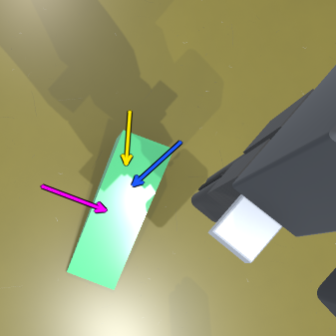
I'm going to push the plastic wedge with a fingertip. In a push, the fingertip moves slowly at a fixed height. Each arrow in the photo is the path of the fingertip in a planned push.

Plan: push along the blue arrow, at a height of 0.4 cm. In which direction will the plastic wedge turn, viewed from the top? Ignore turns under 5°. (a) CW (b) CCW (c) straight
c
